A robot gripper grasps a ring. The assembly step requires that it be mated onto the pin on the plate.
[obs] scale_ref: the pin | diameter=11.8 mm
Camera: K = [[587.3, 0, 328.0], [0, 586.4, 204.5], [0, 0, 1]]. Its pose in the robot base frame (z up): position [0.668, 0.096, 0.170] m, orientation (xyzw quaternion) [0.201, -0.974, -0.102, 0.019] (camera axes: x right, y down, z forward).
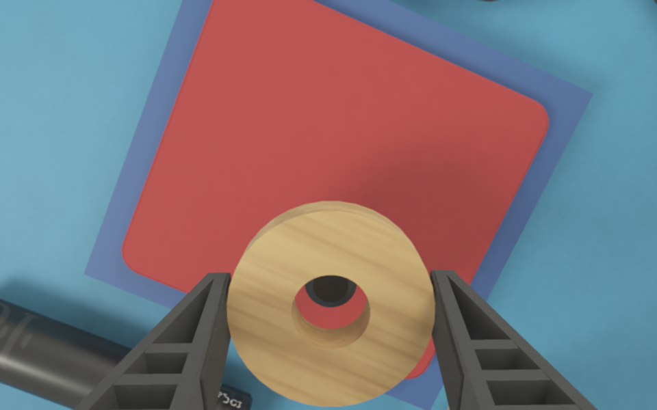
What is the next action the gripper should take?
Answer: It's lined up and straight, so push it straight on.
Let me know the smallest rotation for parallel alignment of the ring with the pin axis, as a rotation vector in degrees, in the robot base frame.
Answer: [0, 0, 0]
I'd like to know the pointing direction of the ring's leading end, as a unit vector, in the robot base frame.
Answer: [0.00, 0.00, -1.00]
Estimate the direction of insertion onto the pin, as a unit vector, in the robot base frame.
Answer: [0.00, 0.00, -1.00]
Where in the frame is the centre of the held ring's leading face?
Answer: (330,294)
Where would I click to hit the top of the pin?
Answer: (330,285)
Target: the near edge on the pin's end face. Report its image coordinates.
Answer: (330,268)
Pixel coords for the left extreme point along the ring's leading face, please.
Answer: (234,294)
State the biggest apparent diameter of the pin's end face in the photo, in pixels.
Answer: 35 px
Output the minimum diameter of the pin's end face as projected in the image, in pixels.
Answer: 33 px
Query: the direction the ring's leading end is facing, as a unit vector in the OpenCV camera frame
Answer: [0.00, -0.21, 0.98]
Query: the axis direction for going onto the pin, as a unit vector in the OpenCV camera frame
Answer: [0.00, -0.21, 0.98]
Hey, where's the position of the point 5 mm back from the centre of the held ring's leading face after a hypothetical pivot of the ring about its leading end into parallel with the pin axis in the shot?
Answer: (330,303)
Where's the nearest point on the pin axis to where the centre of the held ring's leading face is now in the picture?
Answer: (330,296)
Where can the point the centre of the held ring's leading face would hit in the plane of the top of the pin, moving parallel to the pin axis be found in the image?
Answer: (330,284)
